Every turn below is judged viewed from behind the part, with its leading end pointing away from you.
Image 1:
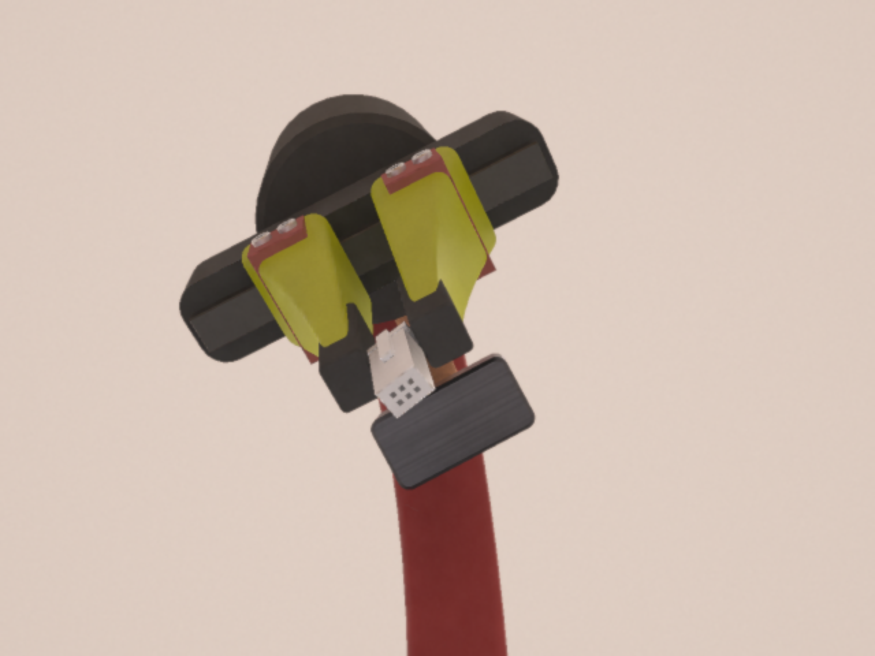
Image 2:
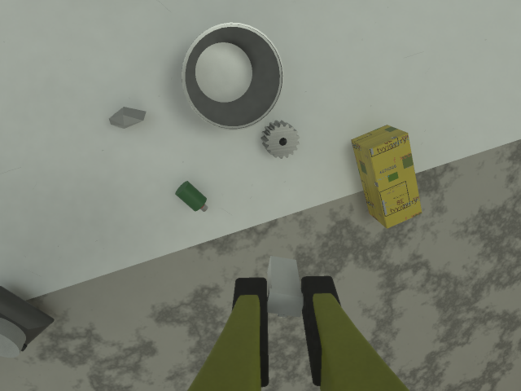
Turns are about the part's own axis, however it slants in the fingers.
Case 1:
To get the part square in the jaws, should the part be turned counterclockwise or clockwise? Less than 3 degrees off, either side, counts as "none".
Counterclockwise
